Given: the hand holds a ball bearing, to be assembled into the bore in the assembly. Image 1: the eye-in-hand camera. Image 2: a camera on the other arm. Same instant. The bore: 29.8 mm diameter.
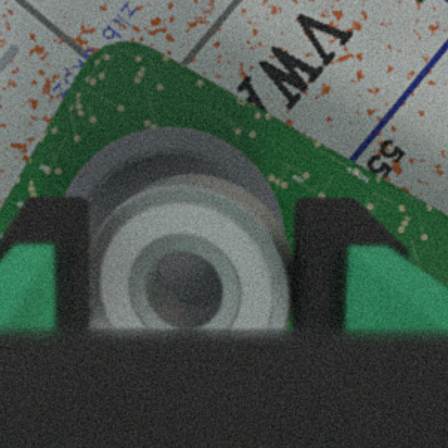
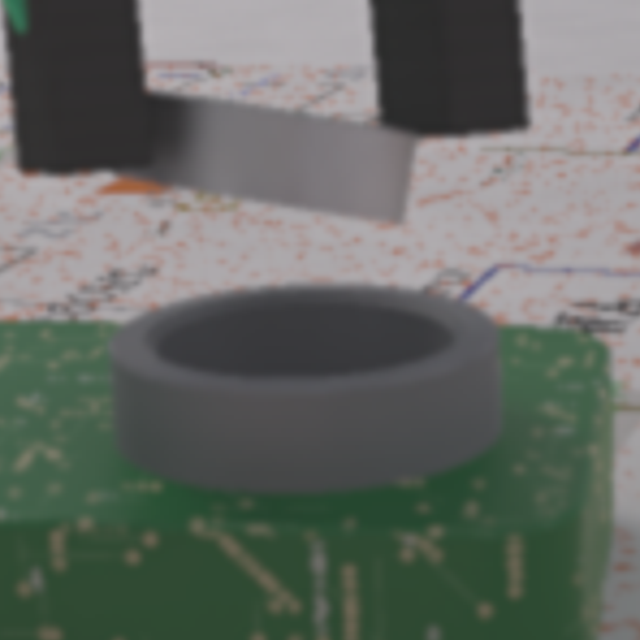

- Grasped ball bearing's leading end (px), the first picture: (196, 270)
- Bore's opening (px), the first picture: (169, 243)
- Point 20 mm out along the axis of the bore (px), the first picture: (174, 264)
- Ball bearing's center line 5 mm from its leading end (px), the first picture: (189, 281)
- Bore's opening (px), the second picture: (304, 331)
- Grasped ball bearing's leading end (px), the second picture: (258, 200)
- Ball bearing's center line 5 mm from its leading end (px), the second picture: (266, 149)
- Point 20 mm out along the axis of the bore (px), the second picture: (296, 133)
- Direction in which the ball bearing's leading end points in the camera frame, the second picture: [-0.17, 0.99, 0.01]
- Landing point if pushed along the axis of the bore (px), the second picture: (264, 331)
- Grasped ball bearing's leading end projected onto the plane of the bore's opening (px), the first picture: (190, 255)

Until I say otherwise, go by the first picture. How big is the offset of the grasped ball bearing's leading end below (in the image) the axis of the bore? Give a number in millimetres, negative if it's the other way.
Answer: 2.1

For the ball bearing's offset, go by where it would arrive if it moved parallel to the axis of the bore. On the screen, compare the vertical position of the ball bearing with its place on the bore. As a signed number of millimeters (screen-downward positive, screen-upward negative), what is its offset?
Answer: +2.1 mm

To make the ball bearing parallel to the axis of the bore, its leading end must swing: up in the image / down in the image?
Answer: Down

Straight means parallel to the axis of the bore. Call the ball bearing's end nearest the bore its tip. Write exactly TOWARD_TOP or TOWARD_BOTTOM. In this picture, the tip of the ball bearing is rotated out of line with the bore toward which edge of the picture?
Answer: TOWARD_TOP

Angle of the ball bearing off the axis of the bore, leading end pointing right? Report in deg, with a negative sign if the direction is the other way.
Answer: 15

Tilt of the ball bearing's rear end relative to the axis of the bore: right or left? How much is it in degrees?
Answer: 15° left

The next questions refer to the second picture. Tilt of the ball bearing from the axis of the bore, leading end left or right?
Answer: Left

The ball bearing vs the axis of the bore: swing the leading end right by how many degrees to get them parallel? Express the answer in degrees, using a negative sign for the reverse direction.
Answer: 12
